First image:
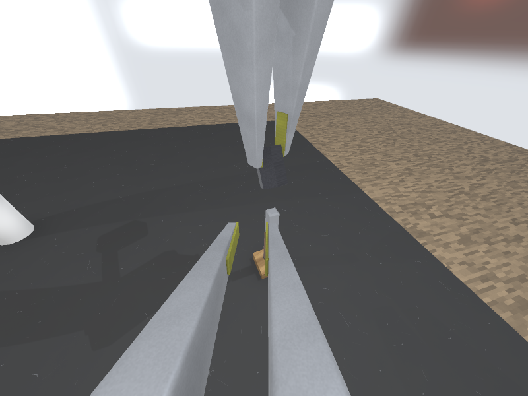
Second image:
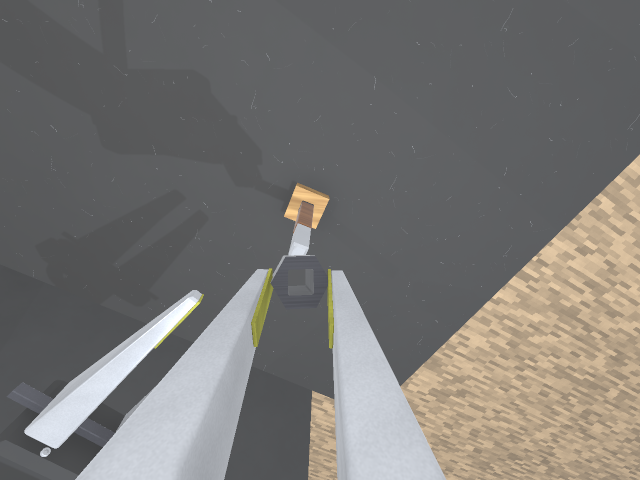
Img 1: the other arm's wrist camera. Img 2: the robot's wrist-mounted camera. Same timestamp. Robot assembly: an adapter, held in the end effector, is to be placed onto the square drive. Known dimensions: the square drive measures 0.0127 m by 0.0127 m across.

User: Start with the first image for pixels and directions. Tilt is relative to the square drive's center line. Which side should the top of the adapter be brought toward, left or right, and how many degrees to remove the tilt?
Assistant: Right, 14.9°

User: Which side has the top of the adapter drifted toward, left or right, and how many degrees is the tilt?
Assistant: Left, 14.9°

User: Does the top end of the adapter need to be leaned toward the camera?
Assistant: Yes

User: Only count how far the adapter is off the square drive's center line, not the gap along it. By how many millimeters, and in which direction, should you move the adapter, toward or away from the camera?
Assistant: 2.2 mm toward the camera

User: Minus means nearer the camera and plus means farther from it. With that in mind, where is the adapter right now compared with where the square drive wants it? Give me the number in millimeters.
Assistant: +2.2 mm

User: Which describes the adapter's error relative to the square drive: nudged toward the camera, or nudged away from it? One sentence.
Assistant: It's nudged away from the camera.
